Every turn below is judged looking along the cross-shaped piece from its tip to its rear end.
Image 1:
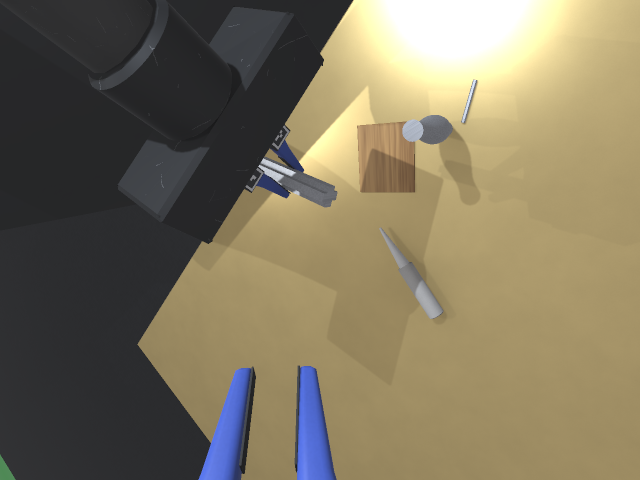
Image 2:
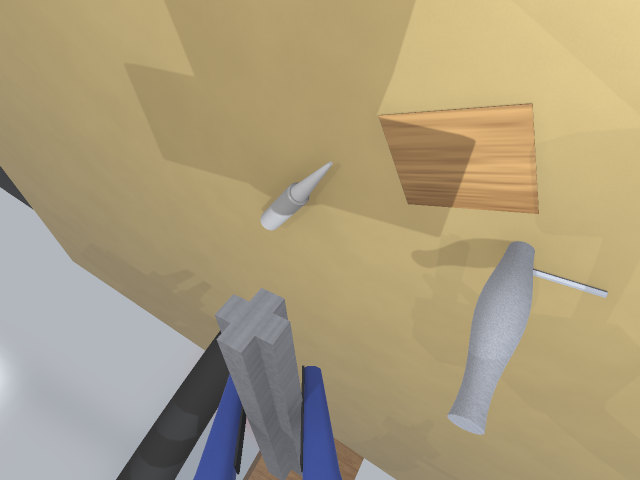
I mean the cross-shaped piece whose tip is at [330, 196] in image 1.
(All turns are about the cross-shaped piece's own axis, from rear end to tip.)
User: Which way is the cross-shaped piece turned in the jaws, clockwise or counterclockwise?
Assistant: Counterclockwise
